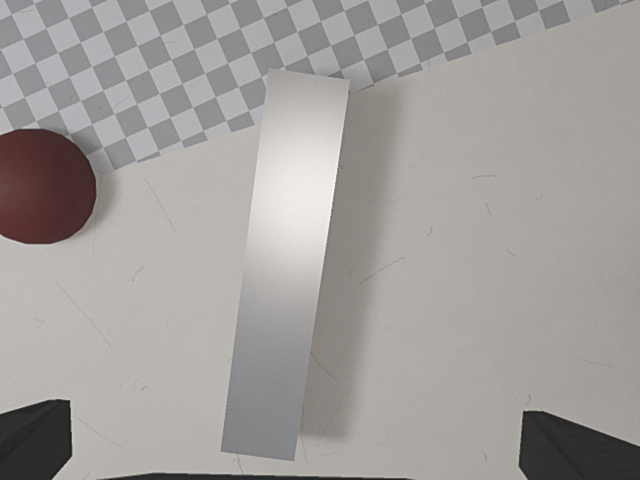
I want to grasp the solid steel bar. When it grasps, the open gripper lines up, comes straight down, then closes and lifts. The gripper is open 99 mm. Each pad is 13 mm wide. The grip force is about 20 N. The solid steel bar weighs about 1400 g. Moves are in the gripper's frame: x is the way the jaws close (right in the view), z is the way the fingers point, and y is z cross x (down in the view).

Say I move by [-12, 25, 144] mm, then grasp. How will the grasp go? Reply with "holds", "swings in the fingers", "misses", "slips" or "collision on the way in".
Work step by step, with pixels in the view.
Open fingertips: [186, 331] and [380, 336]
Their height above the table: 14 mm
Way in: clear.
The fingers overlap it by 12 mm from their tips.
Width at the pads: 38 mm
Once gripped, the pads press on it about 5° from head-on.
Weight: about 1400 g
Center of mass: [283, 269], 34 mm horizontally from the middle of where it's gripped
That's more twist than the pads can resist.
Answer: swings in the fingers

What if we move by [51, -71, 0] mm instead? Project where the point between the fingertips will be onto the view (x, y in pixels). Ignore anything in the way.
[554, 108]

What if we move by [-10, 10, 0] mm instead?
[249, 474]

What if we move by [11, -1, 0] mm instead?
[348, 431]

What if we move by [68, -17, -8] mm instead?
[632, 379]

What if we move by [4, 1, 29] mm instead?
[316, 383]

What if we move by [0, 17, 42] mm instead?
[301, 414]
